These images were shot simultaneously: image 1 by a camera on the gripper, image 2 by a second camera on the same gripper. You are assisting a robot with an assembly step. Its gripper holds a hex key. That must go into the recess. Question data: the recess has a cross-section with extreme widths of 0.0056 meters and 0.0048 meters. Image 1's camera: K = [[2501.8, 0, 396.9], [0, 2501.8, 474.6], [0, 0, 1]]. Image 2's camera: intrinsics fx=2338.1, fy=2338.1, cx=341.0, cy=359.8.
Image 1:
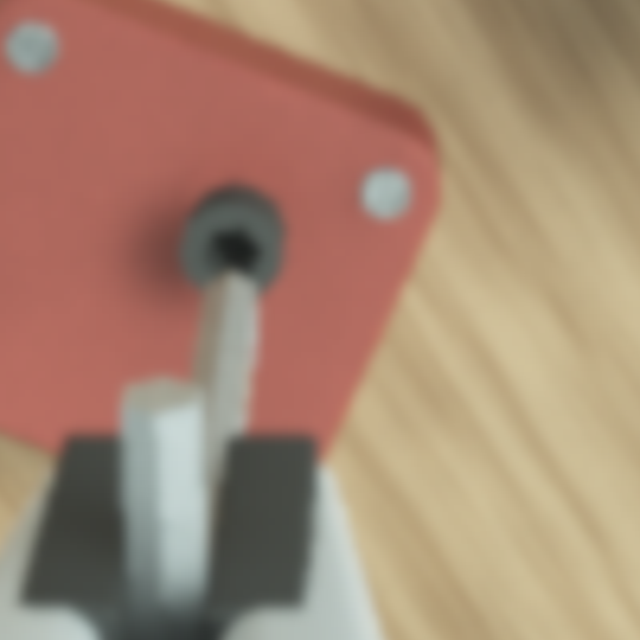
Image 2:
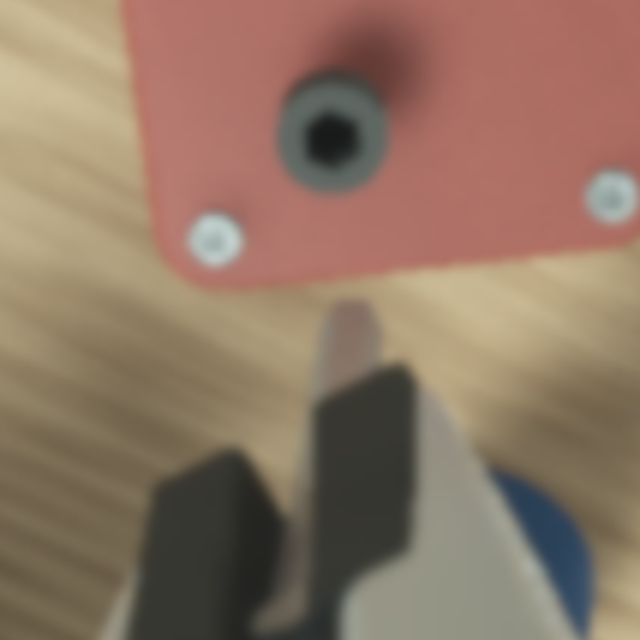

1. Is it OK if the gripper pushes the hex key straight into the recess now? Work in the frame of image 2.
Not yet. Tilt the hex key's back end 4° further from the camera, pivoting on its leading end. Twist it 23° clockwise, as seen from its back end. Move the hex key 1.6 mm to the left and 6.1 mm nearer to the camera. Then slide it straight in.
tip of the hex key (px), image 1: [231, 298]
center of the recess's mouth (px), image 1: [232, 254]
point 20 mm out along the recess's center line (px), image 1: [219, 330]
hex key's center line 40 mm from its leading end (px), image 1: [196, 550]
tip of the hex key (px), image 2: [352, 325]
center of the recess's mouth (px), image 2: [331, 140]
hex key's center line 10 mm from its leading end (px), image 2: [347, 363]
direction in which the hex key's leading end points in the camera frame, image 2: [0.03, -0.27, 0.96]
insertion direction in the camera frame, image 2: [0.00, -0.34, 0.94]
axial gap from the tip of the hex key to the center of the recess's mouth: 29.1 mm
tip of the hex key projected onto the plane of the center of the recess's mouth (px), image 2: [350, 211]
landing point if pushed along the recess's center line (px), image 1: [249, 189]
